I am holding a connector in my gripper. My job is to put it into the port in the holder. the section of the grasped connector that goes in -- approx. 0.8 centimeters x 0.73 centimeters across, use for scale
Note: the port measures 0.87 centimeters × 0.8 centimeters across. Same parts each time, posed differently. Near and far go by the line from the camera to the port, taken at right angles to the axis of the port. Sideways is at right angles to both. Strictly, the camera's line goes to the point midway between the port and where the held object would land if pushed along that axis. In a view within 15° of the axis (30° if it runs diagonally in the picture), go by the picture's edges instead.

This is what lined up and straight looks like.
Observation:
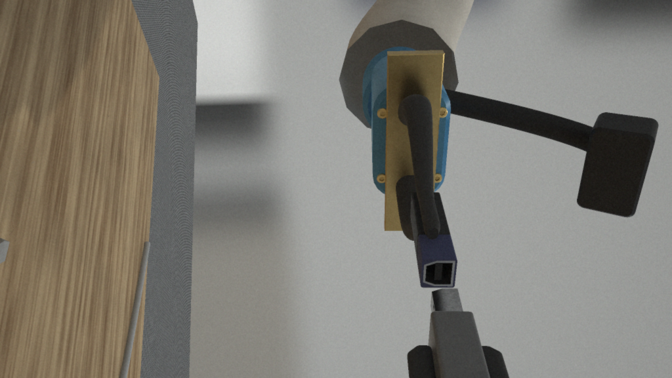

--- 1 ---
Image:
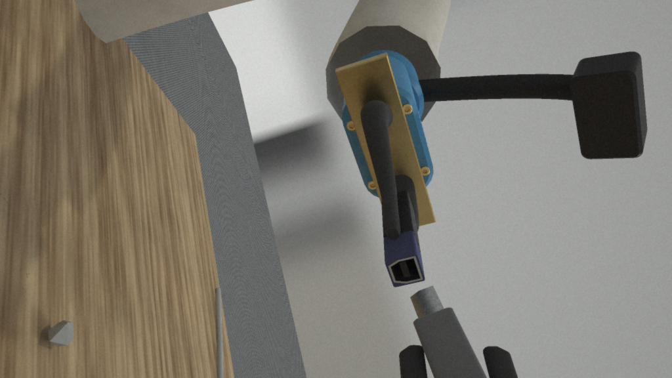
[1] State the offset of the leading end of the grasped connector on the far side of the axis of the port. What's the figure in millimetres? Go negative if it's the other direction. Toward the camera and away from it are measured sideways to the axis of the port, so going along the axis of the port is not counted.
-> -2

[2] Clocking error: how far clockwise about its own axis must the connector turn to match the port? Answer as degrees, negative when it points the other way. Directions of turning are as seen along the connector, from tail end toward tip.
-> 1
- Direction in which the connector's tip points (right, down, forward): [-0.15, -0.49, 0.86]

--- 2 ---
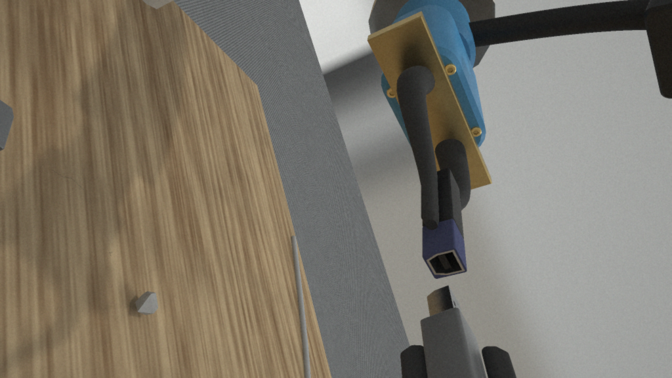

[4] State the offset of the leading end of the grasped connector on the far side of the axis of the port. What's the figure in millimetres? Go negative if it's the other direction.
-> 1

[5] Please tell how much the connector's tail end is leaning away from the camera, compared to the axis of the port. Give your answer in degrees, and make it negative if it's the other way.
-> -8

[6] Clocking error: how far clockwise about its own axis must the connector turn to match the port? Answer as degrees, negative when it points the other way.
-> 2
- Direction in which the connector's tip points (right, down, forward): [0.05, -0.50, 0.87]

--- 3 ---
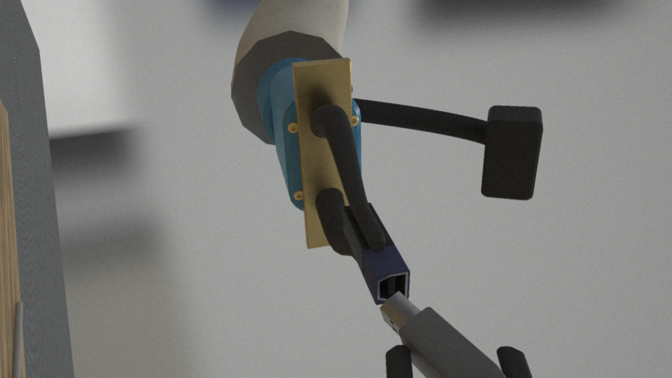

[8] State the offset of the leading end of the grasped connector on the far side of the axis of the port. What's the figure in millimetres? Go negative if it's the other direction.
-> 1

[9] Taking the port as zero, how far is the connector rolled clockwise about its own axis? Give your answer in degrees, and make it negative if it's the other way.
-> -16
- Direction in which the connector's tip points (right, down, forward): [-0.51, -0.39, 0.77]

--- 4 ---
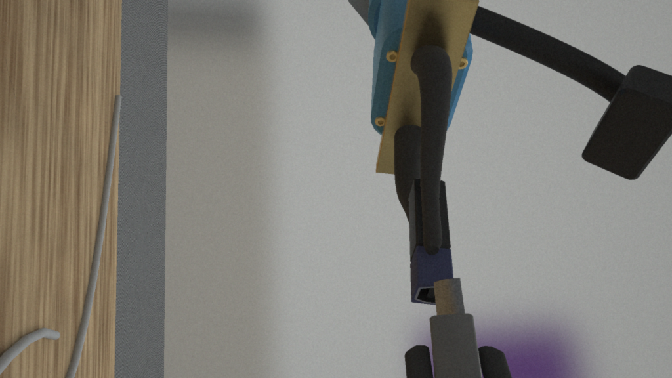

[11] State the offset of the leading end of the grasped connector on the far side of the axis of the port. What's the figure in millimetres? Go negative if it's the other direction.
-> -6

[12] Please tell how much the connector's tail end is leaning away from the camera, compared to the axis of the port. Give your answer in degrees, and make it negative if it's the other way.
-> 1

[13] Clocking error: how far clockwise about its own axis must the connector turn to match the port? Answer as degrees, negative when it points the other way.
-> 17
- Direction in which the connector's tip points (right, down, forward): [0.04, -0.76, 0.65]

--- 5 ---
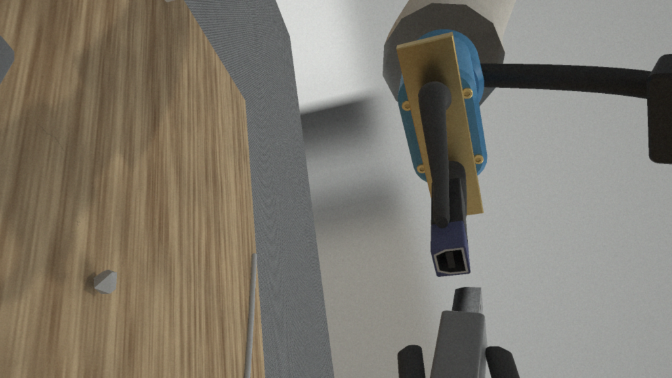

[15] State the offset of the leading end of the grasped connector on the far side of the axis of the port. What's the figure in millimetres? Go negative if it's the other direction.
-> 1

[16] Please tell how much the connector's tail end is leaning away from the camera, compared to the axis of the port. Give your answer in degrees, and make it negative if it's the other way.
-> 1

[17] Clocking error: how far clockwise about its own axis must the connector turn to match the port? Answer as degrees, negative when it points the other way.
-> -4
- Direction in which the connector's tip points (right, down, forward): [0.30, -0.55, 0.78]

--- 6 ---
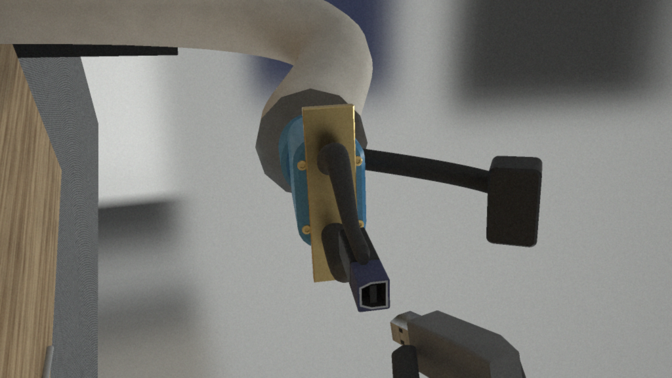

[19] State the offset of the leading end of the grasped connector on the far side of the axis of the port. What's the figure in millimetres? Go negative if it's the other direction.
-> 3

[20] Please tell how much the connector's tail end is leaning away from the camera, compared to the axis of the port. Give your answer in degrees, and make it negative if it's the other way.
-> -10

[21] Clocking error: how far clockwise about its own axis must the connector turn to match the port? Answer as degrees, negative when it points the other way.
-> 2
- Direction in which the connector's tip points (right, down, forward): [-0.43, -0.02, 0.90]

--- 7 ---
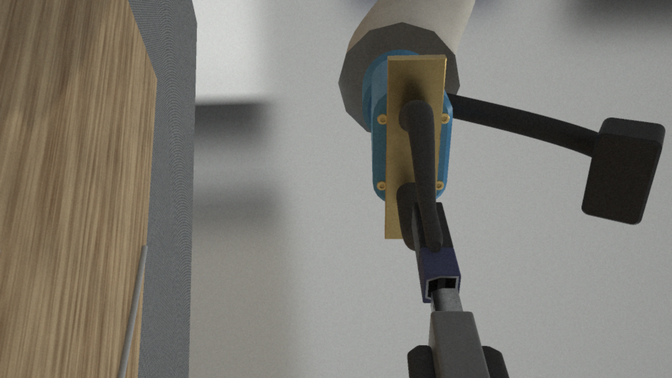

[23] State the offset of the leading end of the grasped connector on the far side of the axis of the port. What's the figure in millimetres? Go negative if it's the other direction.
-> 0

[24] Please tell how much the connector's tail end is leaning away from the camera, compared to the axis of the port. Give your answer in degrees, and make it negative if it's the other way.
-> 0

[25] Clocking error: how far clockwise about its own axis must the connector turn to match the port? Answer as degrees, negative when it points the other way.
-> 0
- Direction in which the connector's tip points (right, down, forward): [0.05, -0.50, 0.87]
